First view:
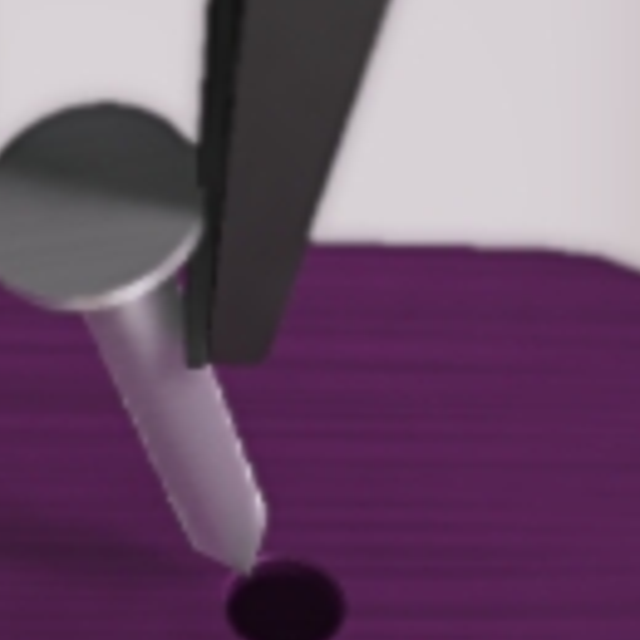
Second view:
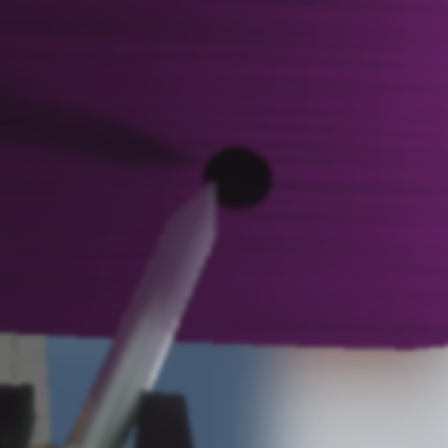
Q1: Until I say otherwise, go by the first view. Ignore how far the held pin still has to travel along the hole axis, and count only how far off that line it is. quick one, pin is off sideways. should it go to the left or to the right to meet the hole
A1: to the right
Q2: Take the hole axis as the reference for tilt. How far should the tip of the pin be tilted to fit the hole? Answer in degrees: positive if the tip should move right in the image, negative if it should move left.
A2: -12°
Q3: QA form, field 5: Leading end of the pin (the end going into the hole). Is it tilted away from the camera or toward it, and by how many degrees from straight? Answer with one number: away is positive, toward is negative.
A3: 15°
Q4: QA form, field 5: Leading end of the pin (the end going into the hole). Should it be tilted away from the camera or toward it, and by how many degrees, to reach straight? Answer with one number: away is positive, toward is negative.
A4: -15°
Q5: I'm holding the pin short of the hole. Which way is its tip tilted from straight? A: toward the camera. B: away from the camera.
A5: B
